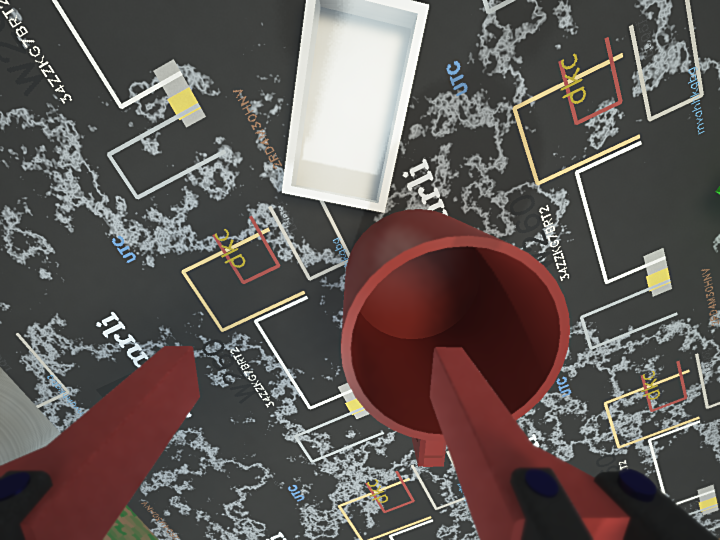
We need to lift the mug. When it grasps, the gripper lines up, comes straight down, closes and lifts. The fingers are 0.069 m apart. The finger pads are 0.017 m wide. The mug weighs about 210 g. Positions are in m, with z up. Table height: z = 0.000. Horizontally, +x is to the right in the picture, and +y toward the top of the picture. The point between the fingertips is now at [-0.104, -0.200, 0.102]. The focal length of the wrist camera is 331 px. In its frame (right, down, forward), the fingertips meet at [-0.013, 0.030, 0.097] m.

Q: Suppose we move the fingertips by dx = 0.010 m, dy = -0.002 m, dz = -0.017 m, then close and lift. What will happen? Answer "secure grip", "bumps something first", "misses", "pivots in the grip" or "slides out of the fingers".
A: misses

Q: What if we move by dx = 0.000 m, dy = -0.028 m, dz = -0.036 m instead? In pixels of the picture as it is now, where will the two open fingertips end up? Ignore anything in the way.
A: [244, 381] and [408, 381]

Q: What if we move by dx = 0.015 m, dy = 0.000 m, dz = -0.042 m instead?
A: [279, 312] and [444, 314]
